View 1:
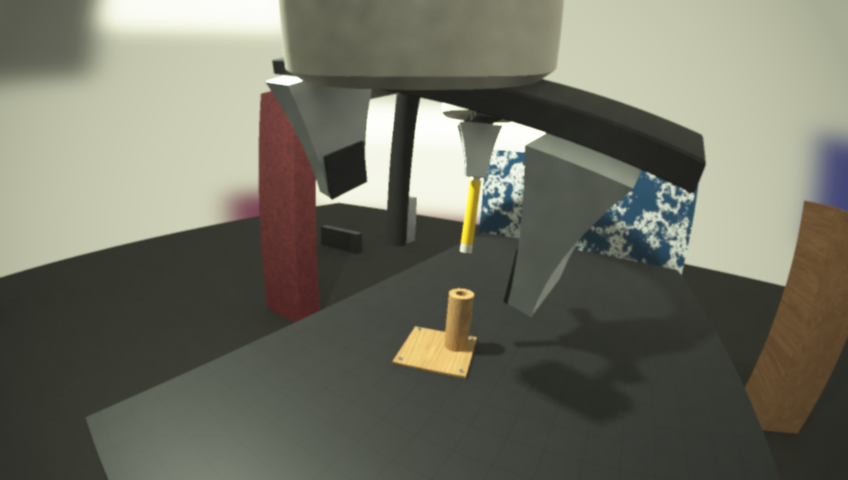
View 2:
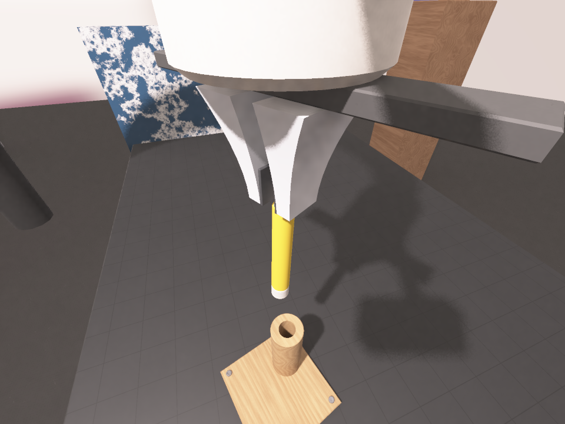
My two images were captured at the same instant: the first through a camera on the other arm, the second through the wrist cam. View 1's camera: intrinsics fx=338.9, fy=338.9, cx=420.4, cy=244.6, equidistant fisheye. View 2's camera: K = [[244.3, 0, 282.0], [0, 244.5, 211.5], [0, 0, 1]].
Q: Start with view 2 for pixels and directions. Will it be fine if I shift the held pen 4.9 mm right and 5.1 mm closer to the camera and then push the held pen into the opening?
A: No. Tilt the held pen's top 2° closer to the camera, pivoting on its leading end. Then make that move, and guide it straight in.

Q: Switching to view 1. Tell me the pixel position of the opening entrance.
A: [461, 293]

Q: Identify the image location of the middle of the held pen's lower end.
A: [465, 252]

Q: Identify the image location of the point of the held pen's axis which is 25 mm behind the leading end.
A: [469, 225]

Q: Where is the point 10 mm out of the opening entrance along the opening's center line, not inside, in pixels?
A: [462, 283]

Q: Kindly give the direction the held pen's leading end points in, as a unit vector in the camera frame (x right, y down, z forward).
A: [-0.10, 0.96, 0.27]

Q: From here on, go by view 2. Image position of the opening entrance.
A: [287, 329]

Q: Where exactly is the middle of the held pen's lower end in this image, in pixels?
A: [279, 292]

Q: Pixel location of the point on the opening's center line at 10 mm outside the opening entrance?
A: [287, 322]

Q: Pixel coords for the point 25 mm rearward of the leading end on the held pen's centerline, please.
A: [281, 265]

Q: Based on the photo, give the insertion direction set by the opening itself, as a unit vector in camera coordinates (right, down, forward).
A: [0.00, 0.77, 0.64]

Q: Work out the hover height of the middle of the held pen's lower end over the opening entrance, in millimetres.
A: 38.2

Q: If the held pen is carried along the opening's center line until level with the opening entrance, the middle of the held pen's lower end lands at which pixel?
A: [280, 321]

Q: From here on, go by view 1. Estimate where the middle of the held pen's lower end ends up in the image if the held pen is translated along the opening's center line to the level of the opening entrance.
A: [461, 290]
